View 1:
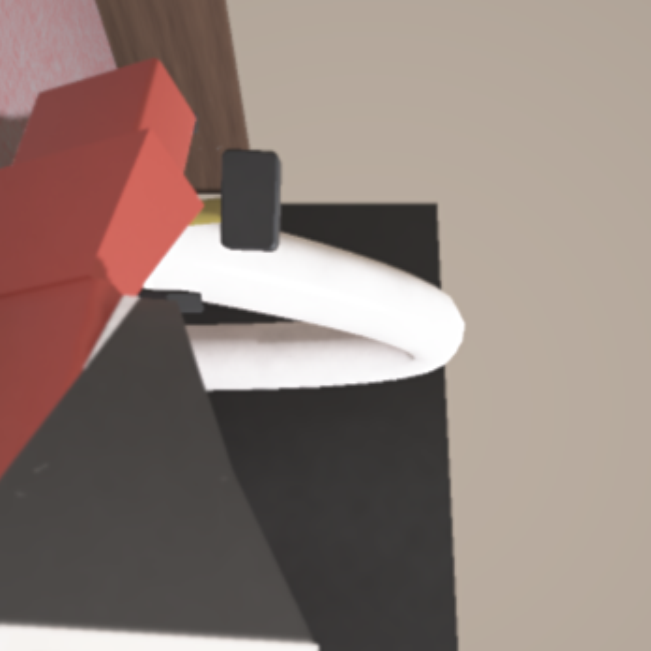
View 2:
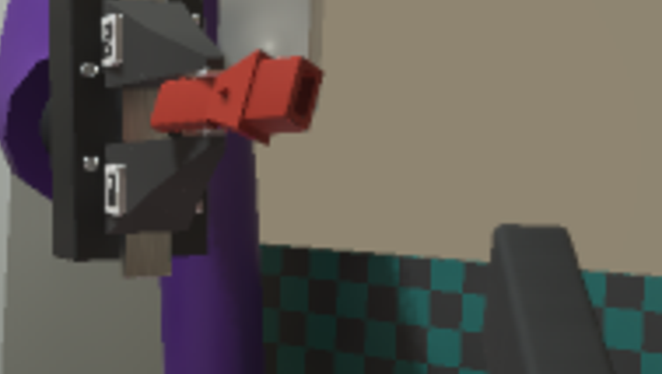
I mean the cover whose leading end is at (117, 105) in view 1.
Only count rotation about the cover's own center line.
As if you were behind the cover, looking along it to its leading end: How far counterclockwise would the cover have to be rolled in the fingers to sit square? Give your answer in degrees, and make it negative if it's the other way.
-23

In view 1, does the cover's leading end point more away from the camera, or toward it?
Away

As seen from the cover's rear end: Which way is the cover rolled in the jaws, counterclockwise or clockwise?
Counterclockwise
